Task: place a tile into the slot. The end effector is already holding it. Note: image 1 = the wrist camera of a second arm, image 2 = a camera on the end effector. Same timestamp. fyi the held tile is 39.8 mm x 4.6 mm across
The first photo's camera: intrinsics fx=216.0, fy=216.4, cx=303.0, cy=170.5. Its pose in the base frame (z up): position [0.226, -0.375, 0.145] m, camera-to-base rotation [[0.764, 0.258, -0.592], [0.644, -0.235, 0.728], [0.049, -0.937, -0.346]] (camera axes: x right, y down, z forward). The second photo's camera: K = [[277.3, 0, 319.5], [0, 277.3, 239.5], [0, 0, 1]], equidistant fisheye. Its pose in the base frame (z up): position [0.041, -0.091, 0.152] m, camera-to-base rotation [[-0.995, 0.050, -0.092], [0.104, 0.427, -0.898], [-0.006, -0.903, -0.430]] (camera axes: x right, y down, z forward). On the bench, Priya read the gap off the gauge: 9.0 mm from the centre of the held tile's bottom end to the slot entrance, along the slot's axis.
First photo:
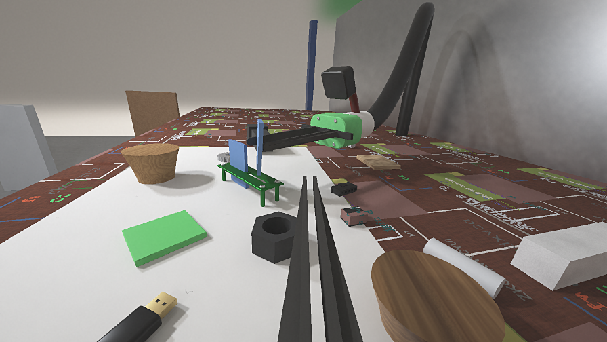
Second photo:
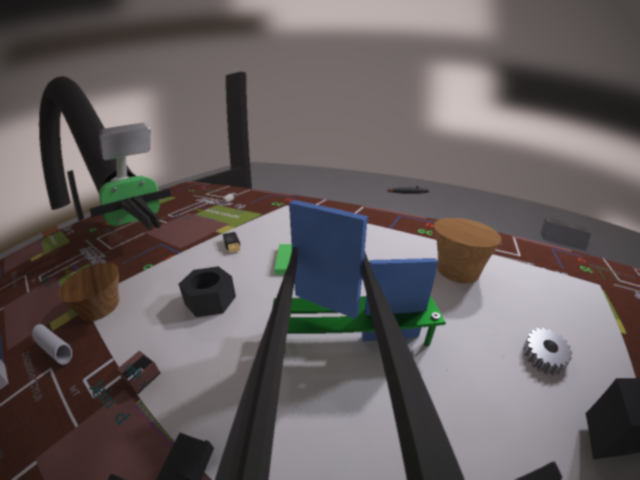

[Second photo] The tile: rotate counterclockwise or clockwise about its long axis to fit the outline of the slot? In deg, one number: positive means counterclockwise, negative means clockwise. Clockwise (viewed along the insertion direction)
32
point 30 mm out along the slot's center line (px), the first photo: (256, 154)
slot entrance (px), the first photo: (257, 177)
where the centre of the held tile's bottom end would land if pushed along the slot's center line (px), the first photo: (258, 176)

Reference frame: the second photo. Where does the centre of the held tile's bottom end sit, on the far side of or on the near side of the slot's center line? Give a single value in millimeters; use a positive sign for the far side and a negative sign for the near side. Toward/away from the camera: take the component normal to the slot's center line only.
-2

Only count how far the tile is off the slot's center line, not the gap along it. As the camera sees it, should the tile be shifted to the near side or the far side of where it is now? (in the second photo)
the far side
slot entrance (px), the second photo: (324, 313)
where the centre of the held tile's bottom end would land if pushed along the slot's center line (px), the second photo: (325, 316)
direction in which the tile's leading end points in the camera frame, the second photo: [0.01, 0.87, 0.49]
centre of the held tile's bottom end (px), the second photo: (325, 304)
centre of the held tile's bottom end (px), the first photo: (258, 170)
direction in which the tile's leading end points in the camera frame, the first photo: [-0.10, 0.95, 0.30]

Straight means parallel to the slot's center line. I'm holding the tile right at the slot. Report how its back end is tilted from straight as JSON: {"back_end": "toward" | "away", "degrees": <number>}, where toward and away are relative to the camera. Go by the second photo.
{"back_end": "toward", "degrees": 4}

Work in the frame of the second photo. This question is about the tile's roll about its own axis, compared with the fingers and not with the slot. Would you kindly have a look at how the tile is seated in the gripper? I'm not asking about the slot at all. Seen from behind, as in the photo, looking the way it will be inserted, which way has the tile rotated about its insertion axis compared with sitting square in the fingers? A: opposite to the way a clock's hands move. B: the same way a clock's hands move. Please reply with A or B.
B
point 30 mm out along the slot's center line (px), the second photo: (324, 271)

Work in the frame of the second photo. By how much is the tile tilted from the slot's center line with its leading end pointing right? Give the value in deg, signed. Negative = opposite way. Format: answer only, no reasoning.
0

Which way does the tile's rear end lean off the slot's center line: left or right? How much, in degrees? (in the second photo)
0 degrees
